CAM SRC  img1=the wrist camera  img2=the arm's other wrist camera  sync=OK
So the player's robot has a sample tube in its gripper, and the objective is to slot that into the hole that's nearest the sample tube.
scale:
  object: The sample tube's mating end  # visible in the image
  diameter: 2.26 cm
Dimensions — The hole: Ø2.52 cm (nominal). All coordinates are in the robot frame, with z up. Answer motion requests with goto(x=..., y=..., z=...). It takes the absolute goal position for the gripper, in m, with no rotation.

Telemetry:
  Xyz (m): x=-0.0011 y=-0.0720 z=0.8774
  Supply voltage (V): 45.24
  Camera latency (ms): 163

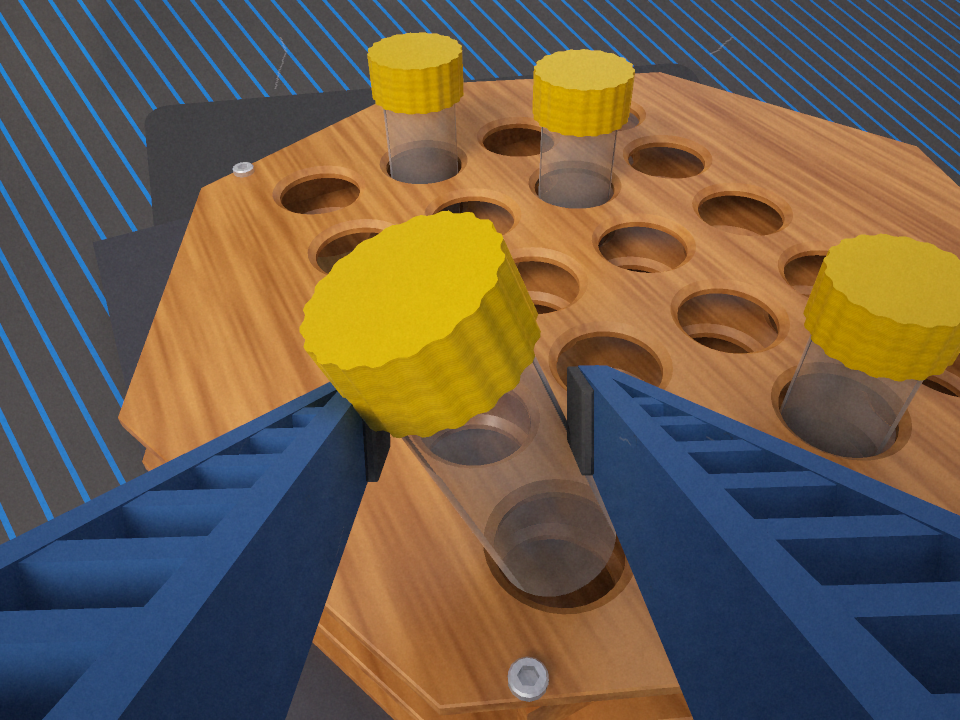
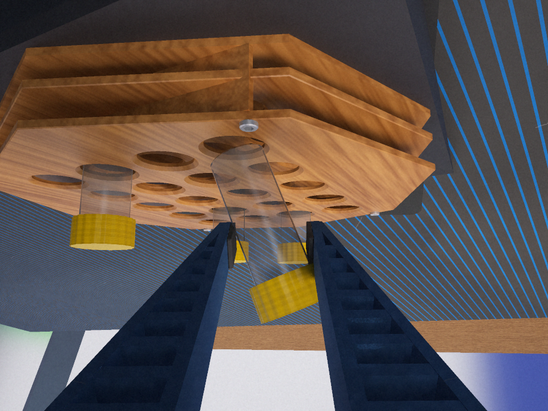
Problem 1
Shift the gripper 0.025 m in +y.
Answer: goto(x=-0.0011, y=-0.0470, z=0.8774)
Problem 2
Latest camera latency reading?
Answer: 163 ms
